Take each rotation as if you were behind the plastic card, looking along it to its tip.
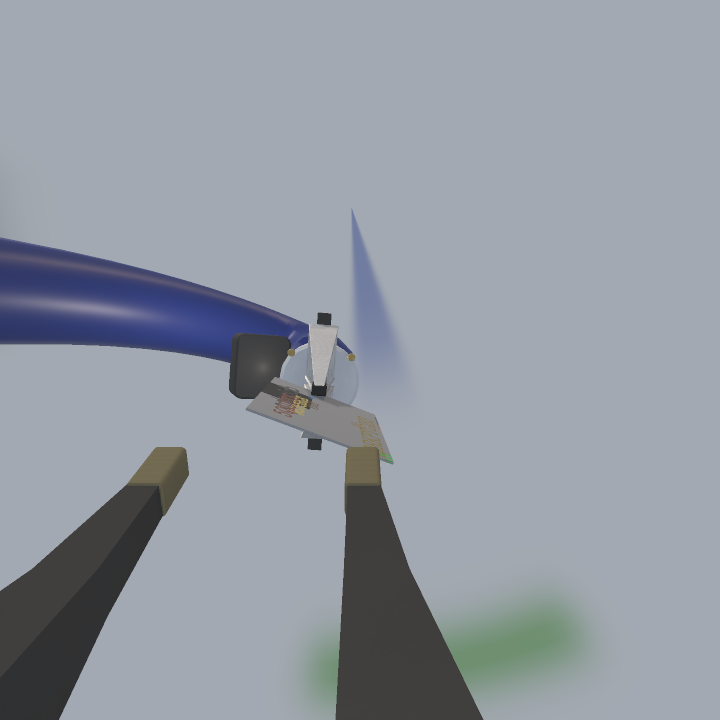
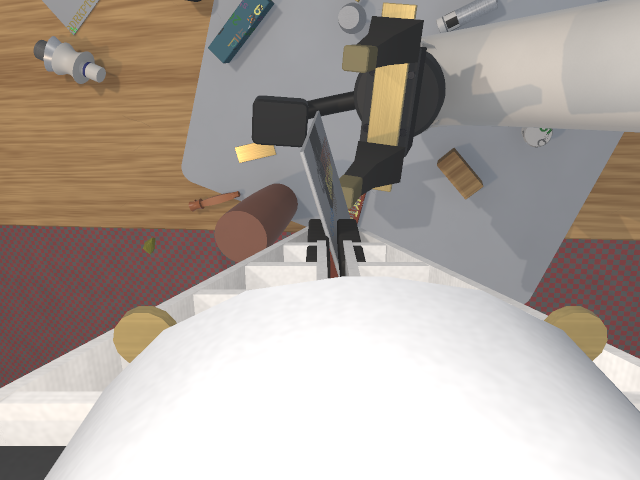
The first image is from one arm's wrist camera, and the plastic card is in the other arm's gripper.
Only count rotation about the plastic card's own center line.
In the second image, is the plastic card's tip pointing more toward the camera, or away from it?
Away
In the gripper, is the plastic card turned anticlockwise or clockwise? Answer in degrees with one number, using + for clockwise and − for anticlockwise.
-17
